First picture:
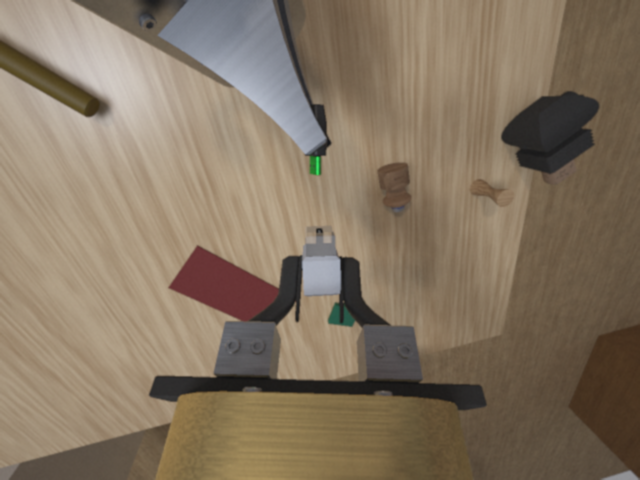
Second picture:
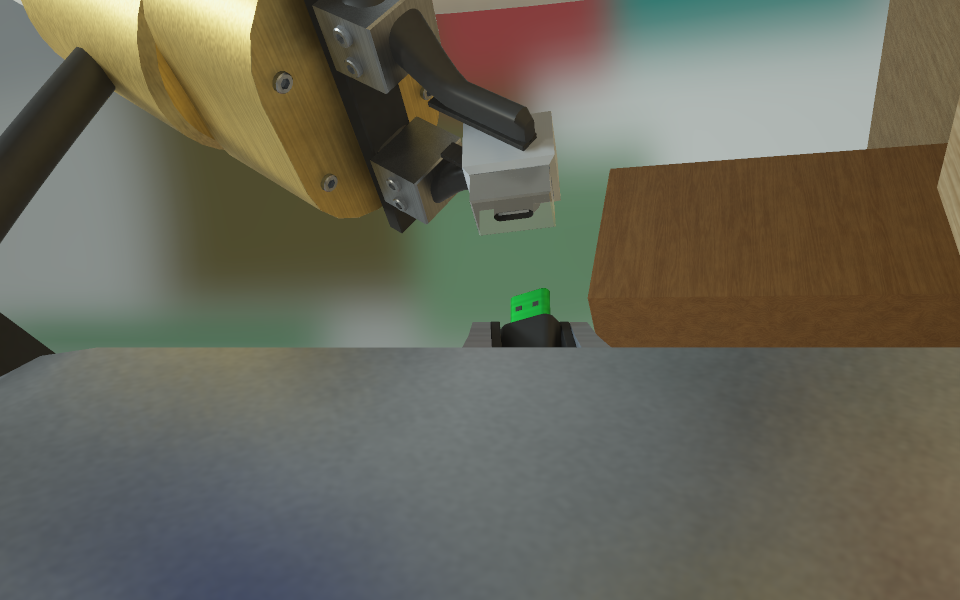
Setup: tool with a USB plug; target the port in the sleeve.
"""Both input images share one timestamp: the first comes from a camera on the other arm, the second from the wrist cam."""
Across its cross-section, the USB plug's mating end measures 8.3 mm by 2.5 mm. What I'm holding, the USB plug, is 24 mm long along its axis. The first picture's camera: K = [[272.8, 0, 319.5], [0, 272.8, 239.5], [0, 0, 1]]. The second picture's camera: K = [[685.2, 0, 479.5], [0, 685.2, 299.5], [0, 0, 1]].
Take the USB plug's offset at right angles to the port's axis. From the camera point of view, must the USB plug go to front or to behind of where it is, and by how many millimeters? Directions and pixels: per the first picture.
To front, 2.9 mm

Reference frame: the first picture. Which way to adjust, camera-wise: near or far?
Near.

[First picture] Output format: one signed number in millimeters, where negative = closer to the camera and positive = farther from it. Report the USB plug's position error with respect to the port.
2.9

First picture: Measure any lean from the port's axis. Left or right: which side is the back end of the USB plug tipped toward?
Right

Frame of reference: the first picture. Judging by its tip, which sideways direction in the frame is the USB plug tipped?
Left

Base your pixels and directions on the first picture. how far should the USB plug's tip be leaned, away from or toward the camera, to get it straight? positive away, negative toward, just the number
-2°

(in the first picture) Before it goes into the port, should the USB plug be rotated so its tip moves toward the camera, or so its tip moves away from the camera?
It should be rotated so its tip moves toward the camera.

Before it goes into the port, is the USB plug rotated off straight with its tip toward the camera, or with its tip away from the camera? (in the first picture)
It's rotated with its tip away from the camera.

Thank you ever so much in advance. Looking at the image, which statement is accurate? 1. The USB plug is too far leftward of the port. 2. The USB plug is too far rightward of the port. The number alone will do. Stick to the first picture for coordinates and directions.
1

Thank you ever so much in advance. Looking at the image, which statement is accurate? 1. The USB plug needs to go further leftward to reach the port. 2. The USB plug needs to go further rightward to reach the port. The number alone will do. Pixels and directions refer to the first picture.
2

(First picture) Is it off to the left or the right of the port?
left
